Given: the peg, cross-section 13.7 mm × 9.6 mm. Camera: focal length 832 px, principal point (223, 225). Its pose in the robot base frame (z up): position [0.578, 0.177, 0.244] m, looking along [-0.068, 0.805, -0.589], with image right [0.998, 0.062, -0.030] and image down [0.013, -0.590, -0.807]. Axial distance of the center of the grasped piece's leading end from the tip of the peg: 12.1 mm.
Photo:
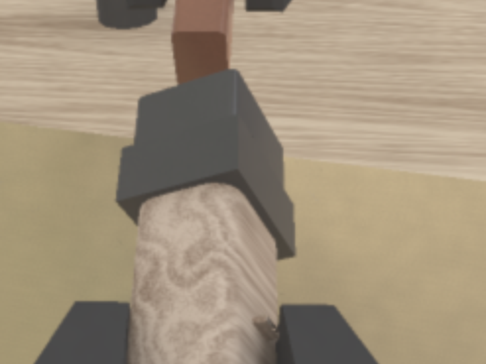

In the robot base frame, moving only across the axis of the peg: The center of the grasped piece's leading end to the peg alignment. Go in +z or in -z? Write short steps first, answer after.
Move right ≈ -3.1 mm, along [0.99, 0.04, -0.12]
Move away from the camera ≈ -2.8 mm, along [-0.13, 0.34, -0.93]
z: -3.1 × -0.12 + -2.8 × -0.93 = 3.0 mm
=> +z
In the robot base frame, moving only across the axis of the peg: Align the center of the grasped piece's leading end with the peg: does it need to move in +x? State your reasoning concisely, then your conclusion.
Move right ≈ -3.1 mm, along [0.99, 0.04, -0.12]
Move away from the camera ≈ -2.8 mm, along [-0.13, 0.34, -0.93]
x: -3.1 × 0.99 + -2.8 × -0.13 = -2.7 mm
=> no
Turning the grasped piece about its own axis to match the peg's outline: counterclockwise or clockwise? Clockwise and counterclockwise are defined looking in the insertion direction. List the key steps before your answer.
Across its leading end, its midline runs from (165, 138) to (262, 110)
Matched to the peg, that would run from (160, 125) to (266, 124)
So it's rolled about 21° counterclockwise
=> clockwise
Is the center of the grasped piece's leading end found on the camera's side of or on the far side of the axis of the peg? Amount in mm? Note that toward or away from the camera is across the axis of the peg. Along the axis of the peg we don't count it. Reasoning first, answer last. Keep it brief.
Leading end at (213, 124), peg at (200, 60)
Gap along the axis ≈ 12.1 mm
Pushed straight on, it lands at (217, 73)
Its miss has a component of 11.3 px away from the camera
Scale that way ≈ 3.99 px/mm
Offset = 11.3 / 3.99 = 2.8 mm
=> far side, 2.8 mm
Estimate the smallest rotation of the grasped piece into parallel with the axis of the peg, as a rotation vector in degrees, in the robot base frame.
[2, 1, -2]
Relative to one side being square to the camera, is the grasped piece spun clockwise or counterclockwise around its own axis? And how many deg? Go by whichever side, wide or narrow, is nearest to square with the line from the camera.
counterclockwise, 26°
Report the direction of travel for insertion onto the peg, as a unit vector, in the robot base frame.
[0.01, 0.94, 0.34]
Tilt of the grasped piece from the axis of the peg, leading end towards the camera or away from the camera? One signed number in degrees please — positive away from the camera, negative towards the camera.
2
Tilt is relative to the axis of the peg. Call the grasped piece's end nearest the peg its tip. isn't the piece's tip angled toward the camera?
no
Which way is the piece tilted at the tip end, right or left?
Left
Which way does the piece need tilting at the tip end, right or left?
Right
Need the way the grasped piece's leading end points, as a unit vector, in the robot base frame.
[-0.03, 0.95, 0.31]
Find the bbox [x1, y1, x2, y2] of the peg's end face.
[170, 31, 229, 87]
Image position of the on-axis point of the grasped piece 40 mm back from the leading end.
(205, 330)
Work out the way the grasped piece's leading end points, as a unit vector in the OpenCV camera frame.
[0.02, -0.81, 0.59]
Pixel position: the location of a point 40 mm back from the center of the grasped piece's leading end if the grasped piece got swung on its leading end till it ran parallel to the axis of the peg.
(196, 334)
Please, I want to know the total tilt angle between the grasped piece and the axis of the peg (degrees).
3°
